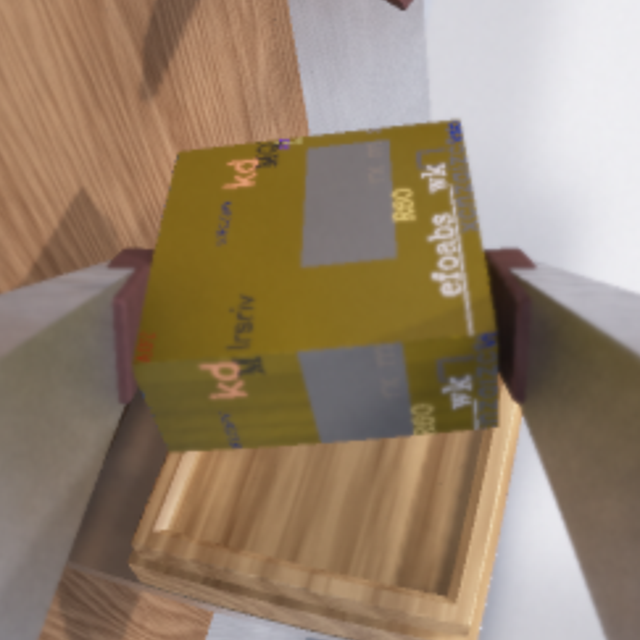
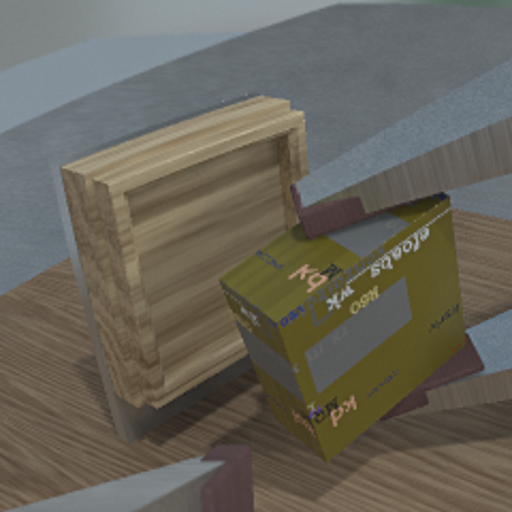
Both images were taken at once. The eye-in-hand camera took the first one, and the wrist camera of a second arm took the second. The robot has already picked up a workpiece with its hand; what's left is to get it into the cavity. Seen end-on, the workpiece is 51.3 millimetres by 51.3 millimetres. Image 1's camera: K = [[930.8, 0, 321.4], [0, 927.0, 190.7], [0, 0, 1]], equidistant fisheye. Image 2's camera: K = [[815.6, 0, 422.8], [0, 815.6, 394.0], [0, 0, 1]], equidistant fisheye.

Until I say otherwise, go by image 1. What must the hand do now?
Tilt the workpiece's rear end 4.9° right and 9.1° towards the camera, pivoting on its leading end. Turn it 15.4° clockwise, as seen from its rear end. Then push it straight in.
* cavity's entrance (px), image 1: (340, 437)
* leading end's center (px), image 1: (332, 322)
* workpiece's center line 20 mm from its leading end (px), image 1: (314, 236)
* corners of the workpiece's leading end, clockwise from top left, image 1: (204, 239), (467, 211), (499, 427), (169, 452)
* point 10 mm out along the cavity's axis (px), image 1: (338, 413)
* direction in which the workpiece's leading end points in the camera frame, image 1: [0.15, 0.78, 0.61]
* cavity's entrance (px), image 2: (230, 256)
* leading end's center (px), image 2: (327, 295)
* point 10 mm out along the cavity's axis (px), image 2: (252, 265)
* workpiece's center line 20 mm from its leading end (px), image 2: (380, 332)
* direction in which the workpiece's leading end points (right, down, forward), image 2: [-0.70, -0.50, 0.50]
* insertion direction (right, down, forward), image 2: [-0.79, -0.34, 0.51]
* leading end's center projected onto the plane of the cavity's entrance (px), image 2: (226, 258)
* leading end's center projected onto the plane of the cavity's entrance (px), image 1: (342, 432)
